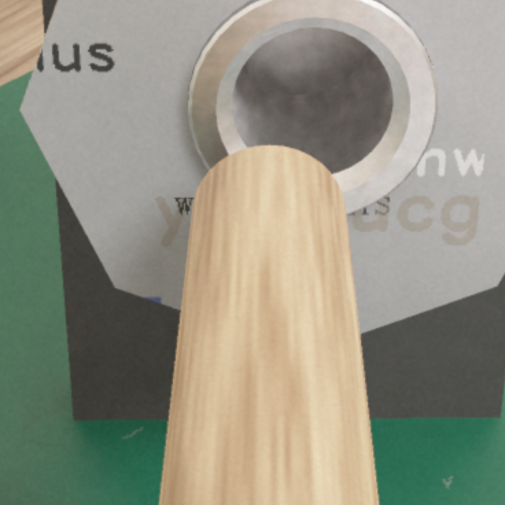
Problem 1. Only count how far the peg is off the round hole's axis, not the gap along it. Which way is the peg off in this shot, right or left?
It's off to the left.
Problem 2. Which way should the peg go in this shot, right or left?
It should go right.
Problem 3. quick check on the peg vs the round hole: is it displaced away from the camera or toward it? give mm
away from the camera, 8 mm
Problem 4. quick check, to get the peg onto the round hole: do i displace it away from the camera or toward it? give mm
toward the camera, 8 mm
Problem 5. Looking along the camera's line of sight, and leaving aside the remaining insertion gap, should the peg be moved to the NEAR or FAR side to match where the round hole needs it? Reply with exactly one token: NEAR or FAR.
NEAR
